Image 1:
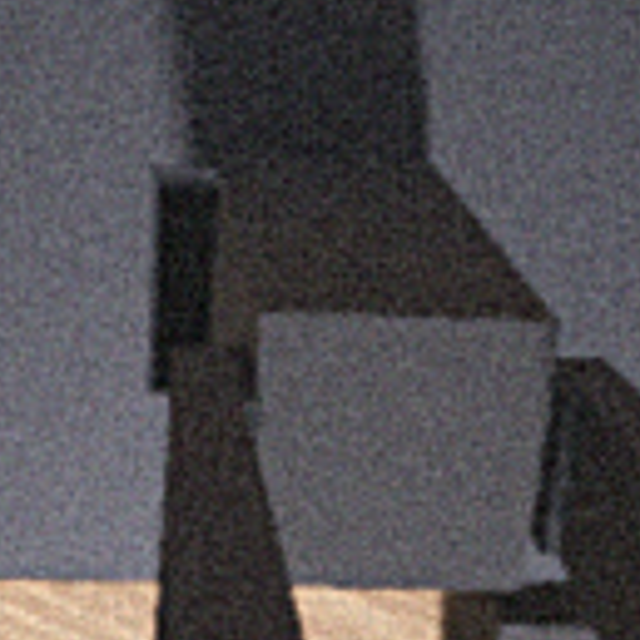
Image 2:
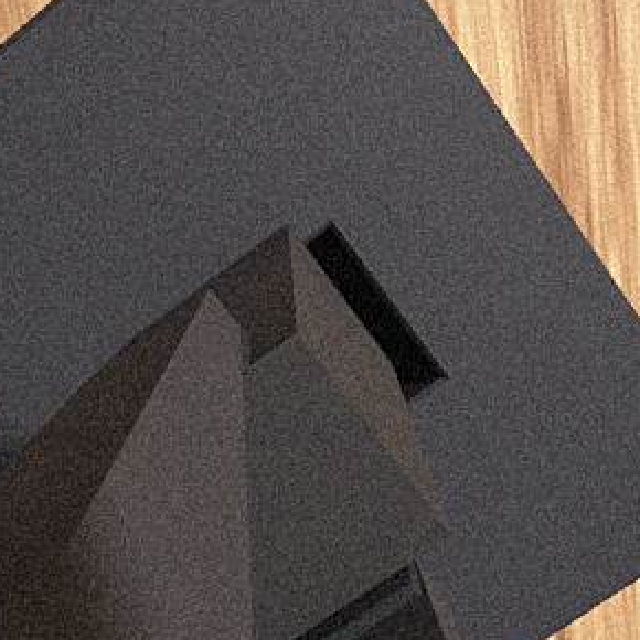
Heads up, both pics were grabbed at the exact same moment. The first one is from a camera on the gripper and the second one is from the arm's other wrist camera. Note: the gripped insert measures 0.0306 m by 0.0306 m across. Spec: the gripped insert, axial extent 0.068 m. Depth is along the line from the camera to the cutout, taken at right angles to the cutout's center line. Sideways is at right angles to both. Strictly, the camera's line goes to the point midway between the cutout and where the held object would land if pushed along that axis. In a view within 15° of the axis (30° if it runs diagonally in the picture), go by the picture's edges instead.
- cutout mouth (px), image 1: [270, 283]
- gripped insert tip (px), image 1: [320, 264]
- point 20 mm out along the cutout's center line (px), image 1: [286, 331]
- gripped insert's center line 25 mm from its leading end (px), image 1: [343, 320]
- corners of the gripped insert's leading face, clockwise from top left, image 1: [219, 155], [434, 164], [414, 367], [208, 360]
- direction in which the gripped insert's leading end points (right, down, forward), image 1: [0.06, -0.32, 0.95]
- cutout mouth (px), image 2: [310, 361]
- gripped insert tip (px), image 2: [268, 348]
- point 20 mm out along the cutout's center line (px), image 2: [314, 396]
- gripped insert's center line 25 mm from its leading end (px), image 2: [268, 393]
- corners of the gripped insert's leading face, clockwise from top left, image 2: [142, 330], [287, 222], [392, 365], [251, 464]
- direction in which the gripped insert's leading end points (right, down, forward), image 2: [-0.03, -0.35, 0.94]
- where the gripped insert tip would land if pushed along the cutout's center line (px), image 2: [268, 344]
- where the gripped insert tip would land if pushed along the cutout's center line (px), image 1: [318, 259]
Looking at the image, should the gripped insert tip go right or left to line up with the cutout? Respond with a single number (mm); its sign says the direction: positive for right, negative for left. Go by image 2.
+7.0
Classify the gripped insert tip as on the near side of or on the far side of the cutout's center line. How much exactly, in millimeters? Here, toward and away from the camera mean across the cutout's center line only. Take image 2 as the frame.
3.5 mm to the near side
